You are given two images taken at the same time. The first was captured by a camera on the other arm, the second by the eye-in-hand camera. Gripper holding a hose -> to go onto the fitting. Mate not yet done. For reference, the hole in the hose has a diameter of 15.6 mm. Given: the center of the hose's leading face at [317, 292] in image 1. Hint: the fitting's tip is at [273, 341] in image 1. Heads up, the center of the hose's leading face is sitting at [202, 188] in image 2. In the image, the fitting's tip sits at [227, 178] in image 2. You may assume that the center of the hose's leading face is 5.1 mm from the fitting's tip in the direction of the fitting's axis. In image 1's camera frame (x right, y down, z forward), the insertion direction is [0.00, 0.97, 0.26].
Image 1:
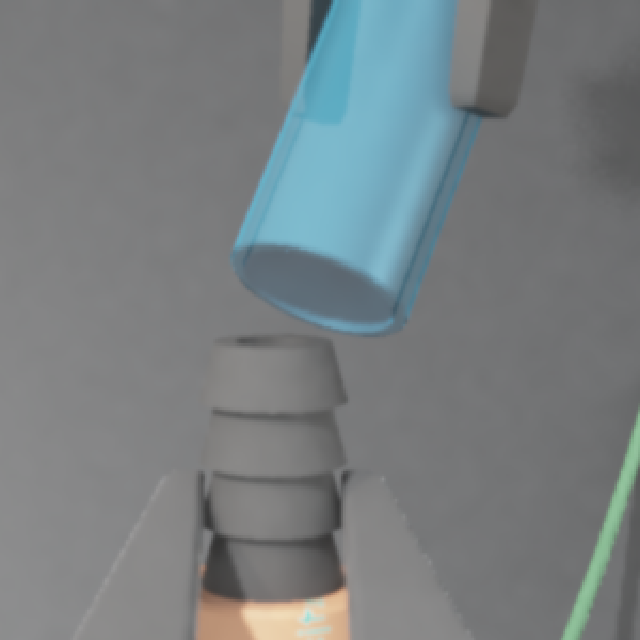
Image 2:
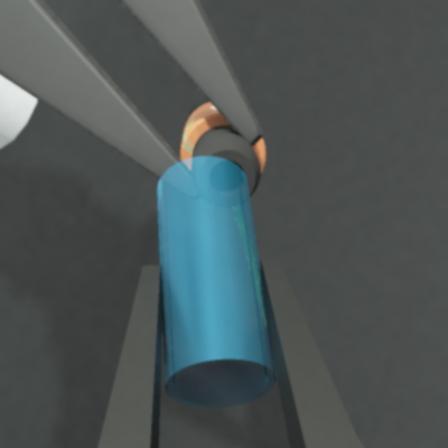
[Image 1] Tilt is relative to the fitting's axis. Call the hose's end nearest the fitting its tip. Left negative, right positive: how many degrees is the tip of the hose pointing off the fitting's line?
-20°
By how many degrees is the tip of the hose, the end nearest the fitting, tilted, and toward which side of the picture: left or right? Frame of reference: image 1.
20° to the left
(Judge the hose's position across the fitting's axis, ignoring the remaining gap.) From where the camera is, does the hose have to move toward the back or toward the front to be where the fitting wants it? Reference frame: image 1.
back
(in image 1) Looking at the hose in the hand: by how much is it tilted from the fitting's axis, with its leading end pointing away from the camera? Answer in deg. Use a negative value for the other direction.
-29
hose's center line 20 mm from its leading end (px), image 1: [385, 118]
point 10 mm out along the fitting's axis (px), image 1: [273, 239]
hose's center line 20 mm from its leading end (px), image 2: [209, 267]
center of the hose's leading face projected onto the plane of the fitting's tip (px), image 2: [202, 182]
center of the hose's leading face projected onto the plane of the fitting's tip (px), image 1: [317, 345]
